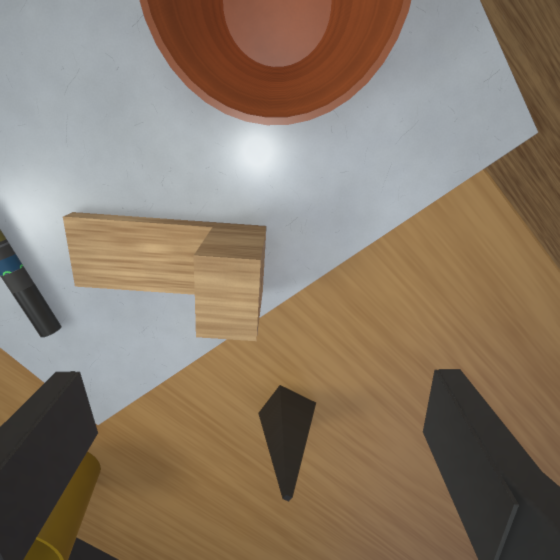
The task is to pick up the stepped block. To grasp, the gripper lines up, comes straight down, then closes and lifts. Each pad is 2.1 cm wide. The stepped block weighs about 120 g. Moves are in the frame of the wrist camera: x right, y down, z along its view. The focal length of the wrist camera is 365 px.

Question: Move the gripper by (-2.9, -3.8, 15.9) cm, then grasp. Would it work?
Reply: Yes.
